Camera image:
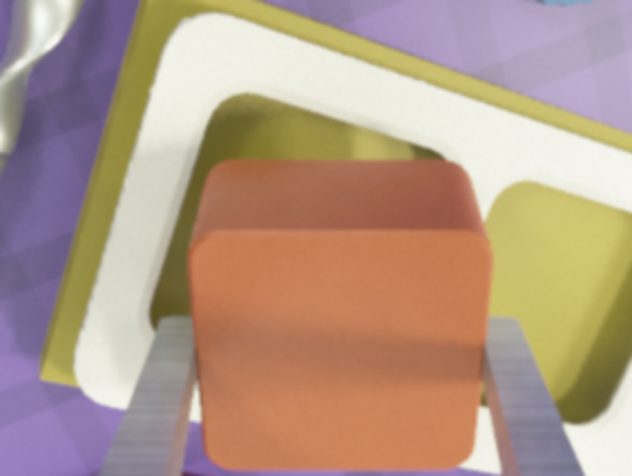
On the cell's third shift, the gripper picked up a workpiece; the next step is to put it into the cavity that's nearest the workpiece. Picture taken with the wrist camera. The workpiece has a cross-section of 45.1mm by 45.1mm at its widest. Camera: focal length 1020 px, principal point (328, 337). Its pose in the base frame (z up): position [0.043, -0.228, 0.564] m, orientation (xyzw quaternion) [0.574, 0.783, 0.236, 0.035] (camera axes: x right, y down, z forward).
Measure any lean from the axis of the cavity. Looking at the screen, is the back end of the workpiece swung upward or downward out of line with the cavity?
downward
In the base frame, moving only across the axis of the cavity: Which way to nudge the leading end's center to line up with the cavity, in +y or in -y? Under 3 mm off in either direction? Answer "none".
-y
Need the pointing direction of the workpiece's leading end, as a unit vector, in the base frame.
[-0.21, 0.15, -0.97]
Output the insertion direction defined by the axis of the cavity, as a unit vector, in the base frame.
[0.00, -0.08, -1.00]
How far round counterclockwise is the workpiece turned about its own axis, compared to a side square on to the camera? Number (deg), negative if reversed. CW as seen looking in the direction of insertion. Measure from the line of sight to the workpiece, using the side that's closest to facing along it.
-1
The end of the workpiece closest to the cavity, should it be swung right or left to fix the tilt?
It should be swung left.
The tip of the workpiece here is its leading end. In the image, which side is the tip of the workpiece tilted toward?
Right
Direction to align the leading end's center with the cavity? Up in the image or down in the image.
up
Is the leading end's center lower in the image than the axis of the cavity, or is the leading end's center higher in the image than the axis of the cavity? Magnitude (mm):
lower, 2.3 mm
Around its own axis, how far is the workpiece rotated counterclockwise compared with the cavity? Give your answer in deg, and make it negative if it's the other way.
+22
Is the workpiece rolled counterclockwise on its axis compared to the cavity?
yes
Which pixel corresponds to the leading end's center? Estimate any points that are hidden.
(338, 276)
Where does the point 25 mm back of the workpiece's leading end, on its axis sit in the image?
(339, 354)
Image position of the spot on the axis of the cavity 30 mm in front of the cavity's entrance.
(356, 317)
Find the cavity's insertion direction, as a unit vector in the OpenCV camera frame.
[-0.29, -0.43, 0.86]
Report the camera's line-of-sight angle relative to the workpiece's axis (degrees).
29 degrees
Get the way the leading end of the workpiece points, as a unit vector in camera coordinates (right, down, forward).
[0.00, -0.54, 0.84]
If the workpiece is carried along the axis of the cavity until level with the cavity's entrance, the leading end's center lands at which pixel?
(325, 259)
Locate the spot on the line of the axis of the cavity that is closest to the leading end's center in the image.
(317, 266)
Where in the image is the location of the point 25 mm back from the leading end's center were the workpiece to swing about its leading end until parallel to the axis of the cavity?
(385, 335)
